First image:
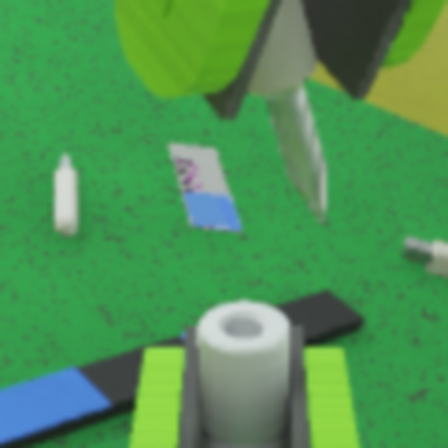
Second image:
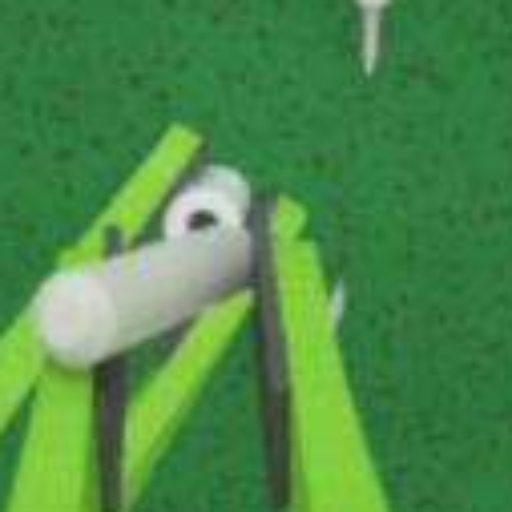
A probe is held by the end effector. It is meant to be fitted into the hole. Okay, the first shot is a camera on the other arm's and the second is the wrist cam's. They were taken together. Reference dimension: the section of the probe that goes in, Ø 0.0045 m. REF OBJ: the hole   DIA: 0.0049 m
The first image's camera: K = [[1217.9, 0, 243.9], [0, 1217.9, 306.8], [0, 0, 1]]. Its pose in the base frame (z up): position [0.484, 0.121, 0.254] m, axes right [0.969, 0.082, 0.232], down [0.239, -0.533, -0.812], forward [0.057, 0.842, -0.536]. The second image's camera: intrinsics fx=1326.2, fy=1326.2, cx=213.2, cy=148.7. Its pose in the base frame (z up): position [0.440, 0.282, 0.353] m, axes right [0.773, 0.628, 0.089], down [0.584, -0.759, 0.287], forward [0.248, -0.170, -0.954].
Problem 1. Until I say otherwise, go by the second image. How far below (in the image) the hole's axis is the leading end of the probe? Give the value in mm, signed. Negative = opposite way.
-0.7
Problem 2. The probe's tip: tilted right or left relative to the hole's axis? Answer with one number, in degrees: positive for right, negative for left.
+16
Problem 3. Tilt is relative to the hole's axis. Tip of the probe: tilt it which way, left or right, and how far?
16° to the left
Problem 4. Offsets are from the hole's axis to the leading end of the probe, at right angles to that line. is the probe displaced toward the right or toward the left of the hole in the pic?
toward the right
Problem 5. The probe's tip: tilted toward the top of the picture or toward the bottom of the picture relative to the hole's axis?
down
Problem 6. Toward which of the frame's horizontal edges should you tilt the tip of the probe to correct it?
Toward the top edge
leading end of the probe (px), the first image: (321, 221)
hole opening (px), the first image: (244, 324)
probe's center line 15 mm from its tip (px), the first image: (289, 113)
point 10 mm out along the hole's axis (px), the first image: (243, 251)
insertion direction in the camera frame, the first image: [0.00, 0.85, 0.53]
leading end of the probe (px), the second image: (281, 238)
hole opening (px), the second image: (202, 227)
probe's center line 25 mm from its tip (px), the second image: (212, 265)
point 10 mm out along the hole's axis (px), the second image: (195, 242)
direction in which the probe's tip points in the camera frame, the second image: [0.37, -0.06, 0.93]
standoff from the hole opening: 10.0 mm
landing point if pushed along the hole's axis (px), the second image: (284, 224)
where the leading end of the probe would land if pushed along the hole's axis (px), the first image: (318, 292)
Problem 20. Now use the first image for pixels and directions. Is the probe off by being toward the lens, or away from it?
Away from the lens, 7.5 mm.
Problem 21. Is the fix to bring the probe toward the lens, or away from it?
Toward the lens, 7.5 mm.
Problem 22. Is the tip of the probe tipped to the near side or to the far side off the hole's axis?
far side
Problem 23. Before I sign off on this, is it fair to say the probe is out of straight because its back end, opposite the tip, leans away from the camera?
No
